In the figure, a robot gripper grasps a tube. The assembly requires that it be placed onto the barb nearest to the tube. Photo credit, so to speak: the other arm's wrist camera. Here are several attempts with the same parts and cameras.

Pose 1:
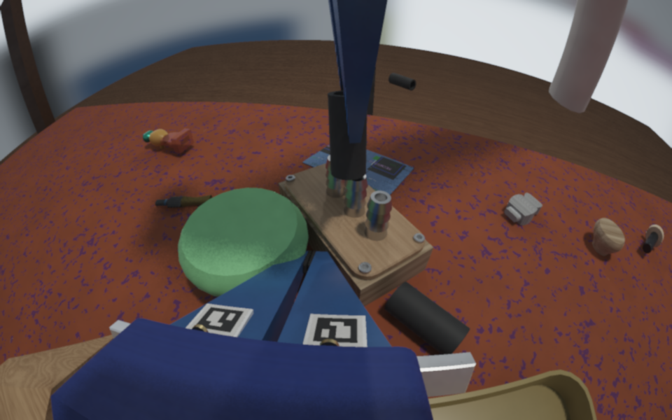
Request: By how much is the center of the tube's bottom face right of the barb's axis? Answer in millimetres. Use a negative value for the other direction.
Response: -4.6
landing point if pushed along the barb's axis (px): [348, 176]
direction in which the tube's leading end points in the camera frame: [0.03, 0.84, 0.54]

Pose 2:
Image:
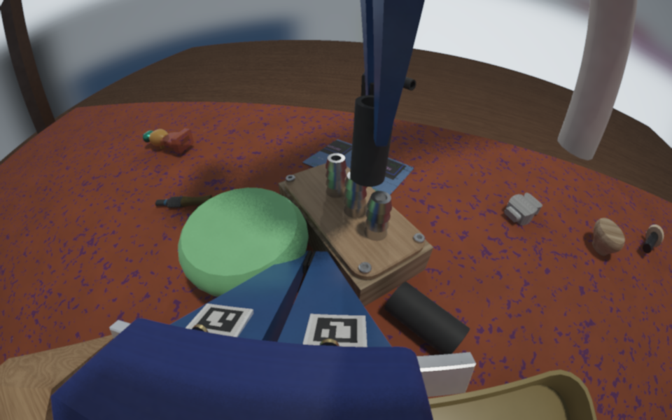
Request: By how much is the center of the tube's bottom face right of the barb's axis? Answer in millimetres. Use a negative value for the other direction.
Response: 5.8
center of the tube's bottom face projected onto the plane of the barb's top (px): [367, 177]
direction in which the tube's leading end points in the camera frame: [-0.03, 0.74, 0.68]

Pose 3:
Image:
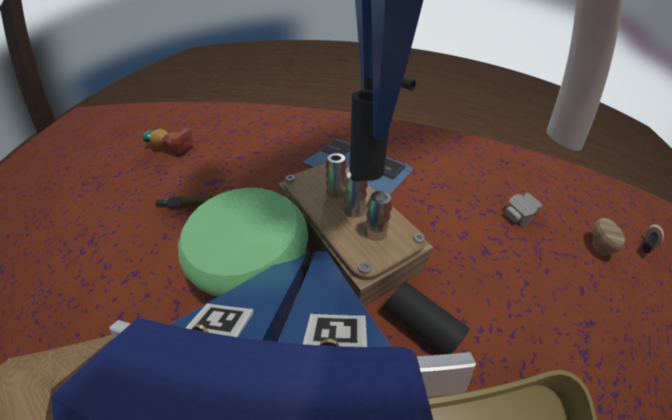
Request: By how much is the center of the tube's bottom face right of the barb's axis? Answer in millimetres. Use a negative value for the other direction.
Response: 5.3
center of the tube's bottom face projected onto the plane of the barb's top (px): [366, 174]
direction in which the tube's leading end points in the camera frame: [0.00, 0.73, 0.68]

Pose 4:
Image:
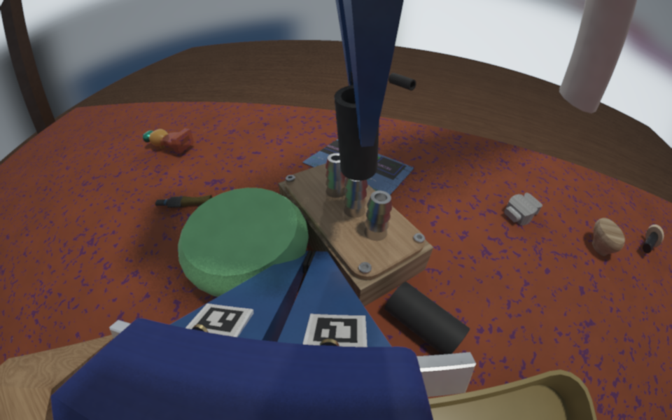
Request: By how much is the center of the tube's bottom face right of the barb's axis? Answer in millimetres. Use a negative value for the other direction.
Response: 0.9
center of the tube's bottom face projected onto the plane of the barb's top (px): [358, 180]
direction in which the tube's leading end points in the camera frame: [0.08, 0.59, 0.80]

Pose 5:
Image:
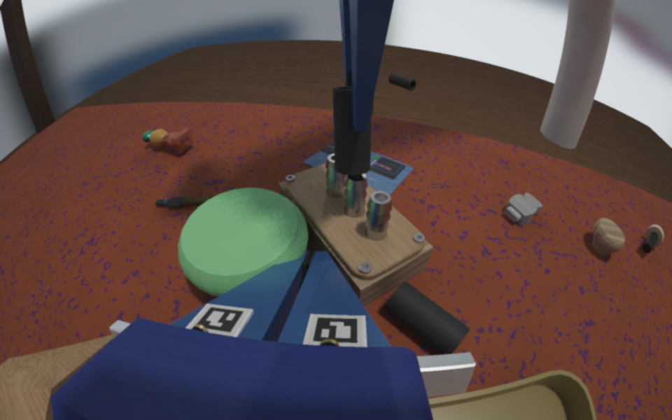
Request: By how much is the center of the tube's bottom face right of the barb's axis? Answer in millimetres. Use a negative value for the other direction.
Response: -2.5
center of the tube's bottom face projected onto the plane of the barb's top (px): [352, 175]
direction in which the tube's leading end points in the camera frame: [0.03, 0.86, 0.51]

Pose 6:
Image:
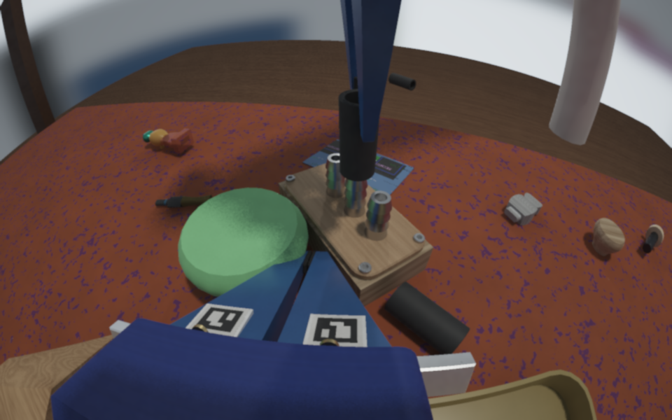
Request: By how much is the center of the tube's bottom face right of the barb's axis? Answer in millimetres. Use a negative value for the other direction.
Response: 0.1
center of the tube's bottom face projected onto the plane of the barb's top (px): [356, 175]
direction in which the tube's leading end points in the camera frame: [0.03, 0.67, 0.74]

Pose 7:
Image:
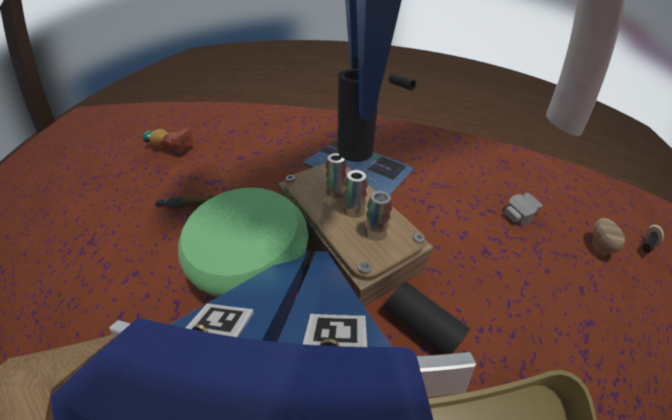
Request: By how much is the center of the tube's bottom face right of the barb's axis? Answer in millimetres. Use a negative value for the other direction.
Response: -1.4
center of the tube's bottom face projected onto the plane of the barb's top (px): [354, 171]
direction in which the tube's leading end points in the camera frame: [0.00, 0.68, 0.73]

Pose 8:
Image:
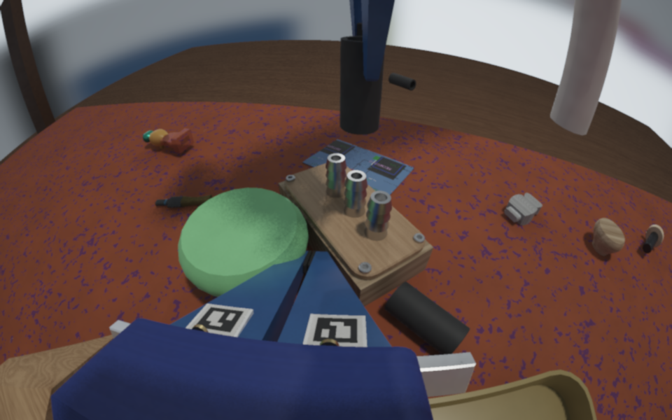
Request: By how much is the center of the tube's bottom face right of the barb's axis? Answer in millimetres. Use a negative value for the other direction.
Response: 0.0
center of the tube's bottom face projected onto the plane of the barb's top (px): [356, 175]
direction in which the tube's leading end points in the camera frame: [0.00, 0.73, 0.68]
